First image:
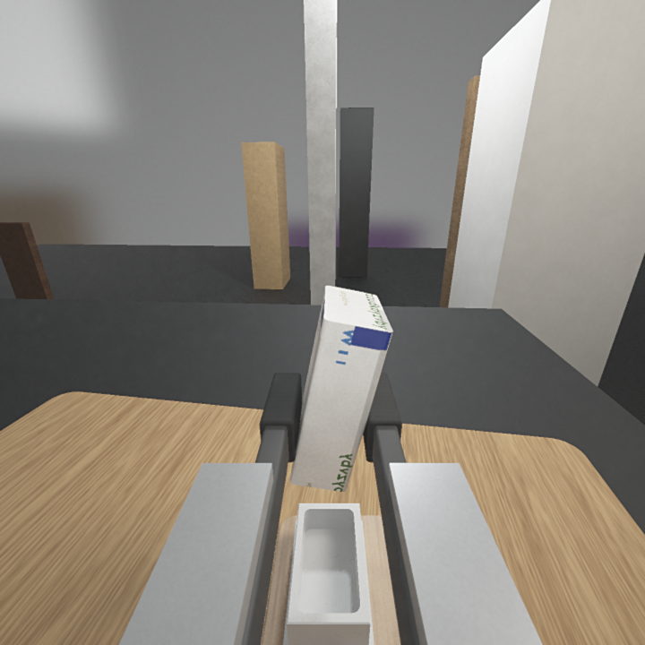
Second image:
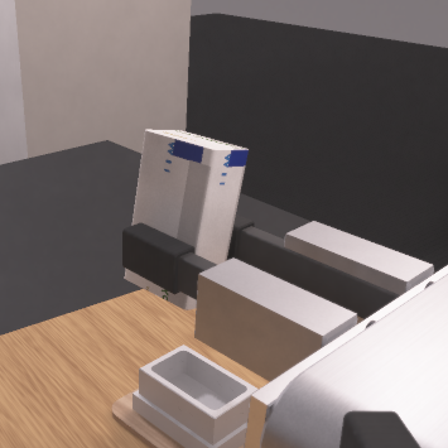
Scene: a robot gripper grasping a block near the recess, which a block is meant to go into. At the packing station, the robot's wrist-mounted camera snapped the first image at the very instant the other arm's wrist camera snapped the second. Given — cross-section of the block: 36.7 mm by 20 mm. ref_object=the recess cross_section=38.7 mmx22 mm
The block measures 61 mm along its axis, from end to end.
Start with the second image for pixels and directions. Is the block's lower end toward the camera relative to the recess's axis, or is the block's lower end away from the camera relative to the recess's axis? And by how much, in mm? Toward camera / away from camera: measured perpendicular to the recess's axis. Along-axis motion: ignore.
away, 7.5 mm
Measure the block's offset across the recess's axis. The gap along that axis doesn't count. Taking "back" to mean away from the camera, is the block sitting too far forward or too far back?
too far back
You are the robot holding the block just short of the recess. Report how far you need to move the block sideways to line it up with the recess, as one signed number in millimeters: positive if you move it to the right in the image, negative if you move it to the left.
+13.3 mm
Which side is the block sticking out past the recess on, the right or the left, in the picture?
left
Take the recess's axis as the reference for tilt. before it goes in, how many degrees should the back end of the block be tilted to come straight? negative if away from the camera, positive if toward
+9.3°
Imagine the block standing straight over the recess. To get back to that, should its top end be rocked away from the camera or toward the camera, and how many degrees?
Toward the camera, 9.3 degrees.
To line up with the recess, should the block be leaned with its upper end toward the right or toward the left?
Its upper end should be leaned toward the left.
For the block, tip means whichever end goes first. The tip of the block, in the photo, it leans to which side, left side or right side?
left
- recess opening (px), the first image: (328, 553)
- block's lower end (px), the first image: (319, 449)
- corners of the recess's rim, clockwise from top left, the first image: (304, 508), (353, 508), (360, 613), (296, 613)
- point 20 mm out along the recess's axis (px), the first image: (328, 518)
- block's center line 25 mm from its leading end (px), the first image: (332, 396)
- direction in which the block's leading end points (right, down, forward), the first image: [-0.20, 0.92, 0.34]
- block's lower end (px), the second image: (170, 289)
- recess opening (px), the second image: (198, 378)
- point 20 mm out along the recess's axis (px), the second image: (200, 339)
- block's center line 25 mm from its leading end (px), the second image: (180, 231)
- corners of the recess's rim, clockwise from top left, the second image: (148, 368), (183, 349), (250, 388), (214, 411)
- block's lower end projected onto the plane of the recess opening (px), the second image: (167, 366)
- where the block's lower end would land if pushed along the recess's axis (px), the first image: (320, 518)
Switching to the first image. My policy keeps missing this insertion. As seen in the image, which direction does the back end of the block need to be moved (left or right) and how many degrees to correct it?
Left, 11.5 degrees
